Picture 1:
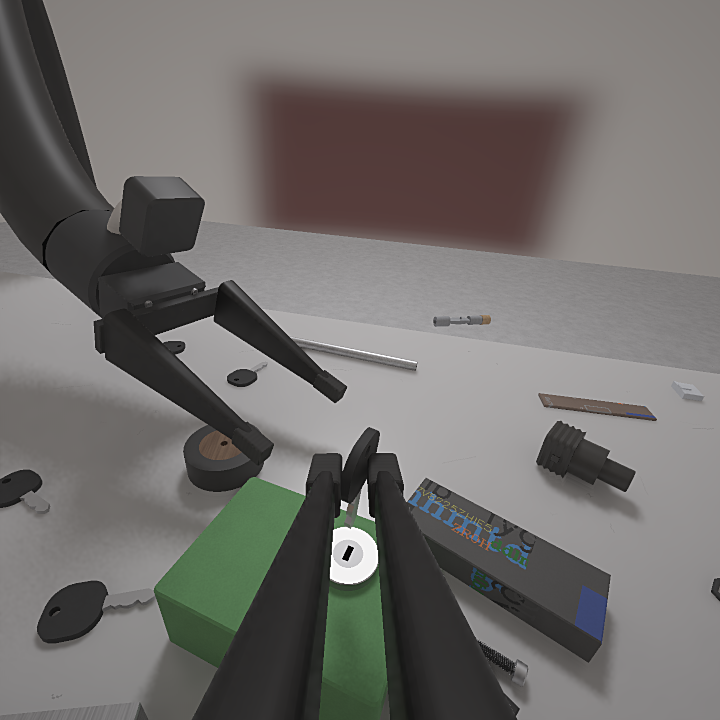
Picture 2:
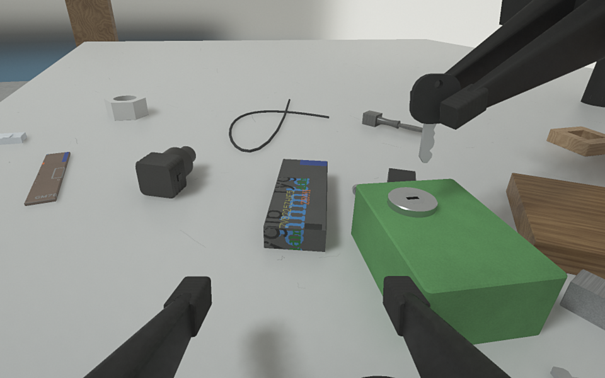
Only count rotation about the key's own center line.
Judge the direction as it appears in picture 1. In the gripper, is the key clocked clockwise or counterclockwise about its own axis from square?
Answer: clockwise
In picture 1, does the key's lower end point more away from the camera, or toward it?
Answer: away
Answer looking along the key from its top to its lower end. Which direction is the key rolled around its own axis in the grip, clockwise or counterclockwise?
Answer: clockwise
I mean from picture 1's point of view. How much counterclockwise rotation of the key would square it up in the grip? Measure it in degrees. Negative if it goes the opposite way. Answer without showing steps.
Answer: +26
